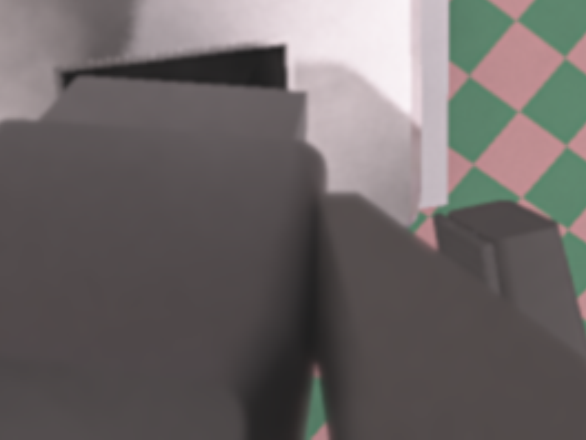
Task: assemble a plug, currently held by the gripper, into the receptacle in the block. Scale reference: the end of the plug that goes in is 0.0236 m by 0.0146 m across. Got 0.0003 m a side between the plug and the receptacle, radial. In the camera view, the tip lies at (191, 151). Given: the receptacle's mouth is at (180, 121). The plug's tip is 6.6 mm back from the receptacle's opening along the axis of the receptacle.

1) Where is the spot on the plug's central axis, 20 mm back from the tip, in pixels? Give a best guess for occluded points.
(142, 246)
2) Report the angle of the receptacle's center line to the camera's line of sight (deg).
29
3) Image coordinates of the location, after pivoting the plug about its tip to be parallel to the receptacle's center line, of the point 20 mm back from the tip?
(224, 270)
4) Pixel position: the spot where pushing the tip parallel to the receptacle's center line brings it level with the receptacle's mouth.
(182, 120)
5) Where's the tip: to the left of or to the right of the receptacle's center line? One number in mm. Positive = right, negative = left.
0.3
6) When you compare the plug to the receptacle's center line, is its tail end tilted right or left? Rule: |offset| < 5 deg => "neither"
left
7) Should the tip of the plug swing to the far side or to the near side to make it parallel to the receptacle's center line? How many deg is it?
11 deg to the near side
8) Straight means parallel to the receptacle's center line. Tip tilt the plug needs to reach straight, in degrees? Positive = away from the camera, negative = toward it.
-11°
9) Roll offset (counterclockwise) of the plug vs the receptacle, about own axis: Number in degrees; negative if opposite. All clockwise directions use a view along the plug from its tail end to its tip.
-4
